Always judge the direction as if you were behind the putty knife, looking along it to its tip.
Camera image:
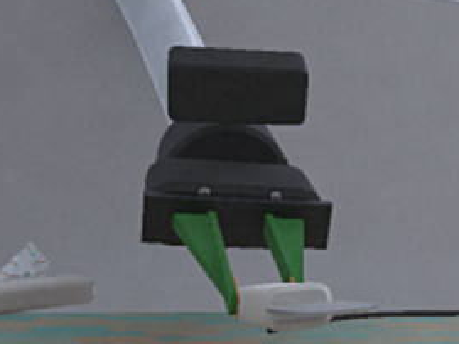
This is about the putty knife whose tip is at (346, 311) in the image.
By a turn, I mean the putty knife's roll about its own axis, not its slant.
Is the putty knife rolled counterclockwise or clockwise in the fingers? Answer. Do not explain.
Clockwise
